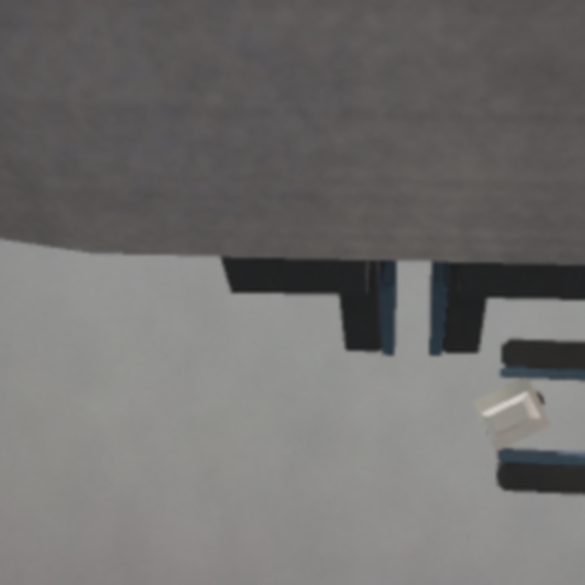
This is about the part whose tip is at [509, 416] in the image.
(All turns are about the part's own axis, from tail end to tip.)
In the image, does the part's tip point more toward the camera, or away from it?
toward

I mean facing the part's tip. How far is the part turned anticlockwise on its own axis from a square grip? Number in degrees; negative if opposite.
28

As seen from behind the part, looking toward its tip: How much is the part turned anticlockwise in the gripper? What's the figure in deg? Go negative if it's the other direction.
-28
